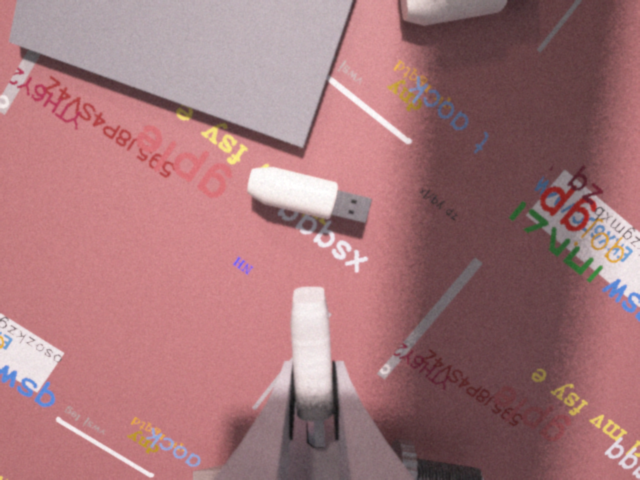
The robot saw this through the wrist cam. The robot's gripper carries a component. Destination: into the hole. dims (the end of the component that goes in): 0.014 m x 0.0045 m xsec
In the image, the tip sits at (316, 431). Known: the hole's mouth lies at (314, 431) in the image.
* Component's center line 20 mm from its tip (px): (313, 370)
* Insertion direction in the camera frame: [0.00, 0.98, 0.20]
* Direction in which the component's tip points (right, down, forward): [0.05, 0.98, 0.20]
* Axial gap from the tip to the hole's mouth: 2.0 mm
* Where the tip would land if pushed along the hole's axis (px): (316, 437)
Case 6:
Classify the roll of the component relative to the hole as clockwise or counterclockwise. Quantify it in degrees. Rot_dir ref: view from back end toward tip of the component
0.9 deg clockwise
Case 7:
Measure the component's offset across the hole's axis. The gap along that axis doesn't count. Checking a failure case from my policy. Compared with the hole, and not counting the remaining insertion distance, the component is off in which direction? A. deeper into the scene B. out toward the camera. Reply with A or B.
B
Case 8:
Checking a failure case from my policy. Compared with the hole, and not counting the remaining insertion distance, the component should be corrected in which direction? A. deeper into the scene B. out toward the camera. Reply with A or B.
A
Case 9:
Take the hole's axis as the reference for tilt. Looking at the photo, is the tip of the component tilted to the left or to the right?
To the right.
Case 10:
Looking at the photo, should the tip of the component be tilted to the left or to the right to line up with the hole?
To the left.
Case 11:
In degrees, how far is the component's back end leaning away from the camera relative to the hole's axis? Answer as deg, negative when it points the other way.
-0.2
